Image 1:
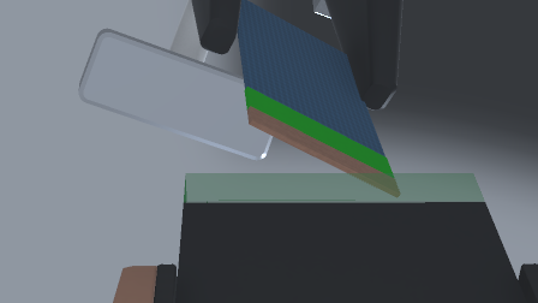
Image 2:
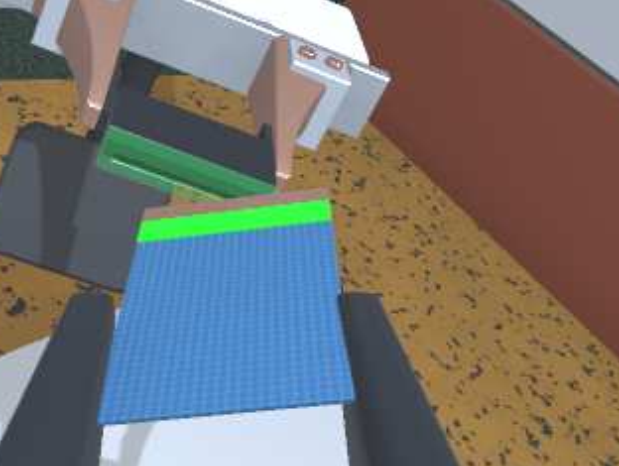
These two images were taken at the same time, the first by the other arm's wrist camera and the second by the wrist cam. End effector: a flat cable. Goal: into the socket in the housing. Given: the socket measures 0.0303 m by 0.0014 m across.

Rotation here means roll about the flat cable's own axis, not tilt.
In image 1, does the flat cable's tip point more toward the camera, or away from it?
toward

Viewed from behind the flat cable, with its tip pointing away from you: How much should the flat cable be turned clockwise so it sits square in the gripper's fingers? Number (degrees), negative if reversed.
9

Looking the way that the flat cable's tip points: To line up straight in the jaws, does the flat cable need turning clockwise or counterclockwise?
clockwise
